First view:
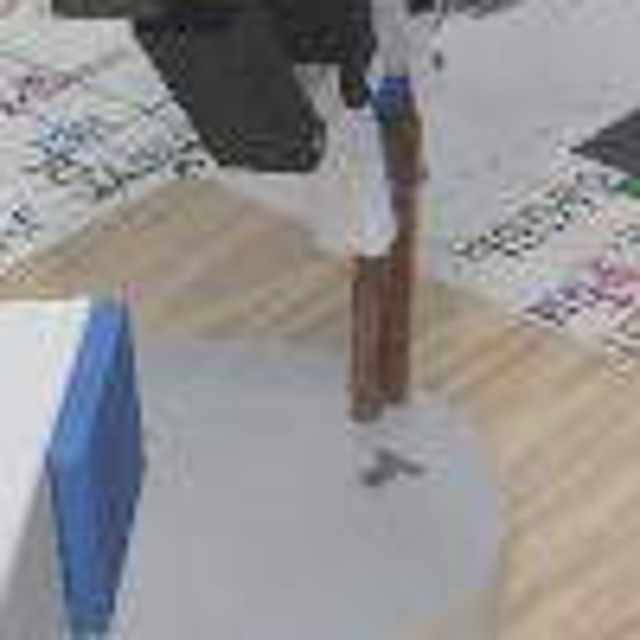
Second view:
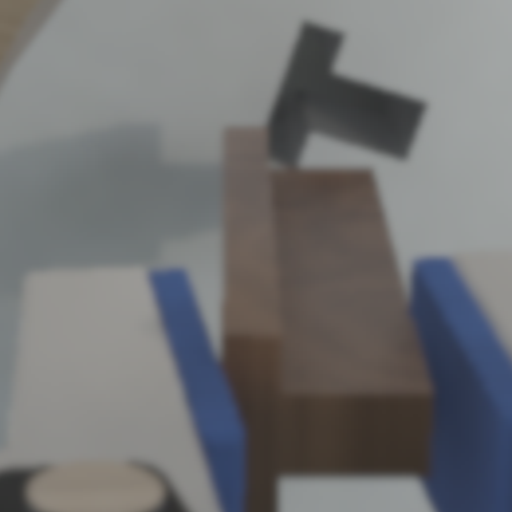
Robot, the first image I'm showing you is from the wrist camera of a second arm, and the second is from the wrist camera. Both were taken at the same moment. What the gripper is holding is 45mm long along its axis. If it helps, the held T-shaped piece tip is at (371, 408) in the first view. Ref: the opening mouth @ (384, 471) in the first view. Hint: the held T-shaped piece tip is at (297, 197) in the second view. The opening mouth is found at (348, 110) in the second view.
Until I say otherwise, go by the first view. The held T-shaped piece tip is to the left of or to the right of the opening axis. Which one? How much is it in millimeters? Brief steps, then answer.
Tip at (371, 408), opening at (384, 471)
Gap along the axis ≈ 8.0 mm
Pushed straight in, it lands at (370, 453)
Its miss has a component of 14.0 px to the left
Scale that way ≈ 6.96 px/mm
Offset = 14.0 / 6.96 = 2.0 mm
Answer: 2.0 mm left

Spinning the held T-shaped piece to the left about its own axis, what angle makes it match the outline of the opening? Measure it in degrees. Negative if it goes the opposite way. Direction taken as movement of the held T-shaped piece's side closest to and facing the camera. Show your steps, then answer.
Across its tip, its midline runs from (344, 401) to (398, 414)
Matched to the opening, that would run from (349, 397) to (394, 418)
So it's rolled about 19° to the right
Answer: +19

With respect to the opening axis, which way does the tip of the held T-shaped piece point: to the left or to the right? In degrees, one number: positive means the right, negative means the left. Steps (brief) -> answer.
Tip at (371, 408)
30 mm back along its center line: (379, 222)
If it were straight, that would be at (374, 225)
The difference has a component of 4.7 px to the right
At about 7.36 px/mm, that's 4.7 / 7.36 = 0.6 mm
Its rear end leans asin(0.6 / 30) = 1° that way, so its tip points to the left
Answer: -1

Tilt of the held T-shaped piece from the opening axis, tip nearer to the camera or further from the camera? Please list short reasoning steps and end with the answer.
If it were straight, the held T-shaped piece would be seen about 56° from end-on
It's seen about 57° from end-on
Its rear end leans 57 - 56 = 1° further from the camera, so its tip points nearer to the camera
Answer: nearer

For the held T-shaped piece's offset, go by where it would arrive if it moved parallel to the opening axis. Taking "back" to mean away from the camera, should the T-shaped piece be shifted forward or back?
forward

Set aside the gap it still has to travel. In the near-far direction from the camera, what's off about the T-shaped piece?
It's too far from the camera.

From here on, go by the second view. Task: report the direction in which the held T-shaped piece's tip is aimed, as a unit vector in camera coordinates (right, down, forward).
[0.14, -0.28, 0.95]

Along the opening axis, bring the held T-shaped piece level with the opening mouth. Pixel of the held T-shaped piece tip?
(289, 167)
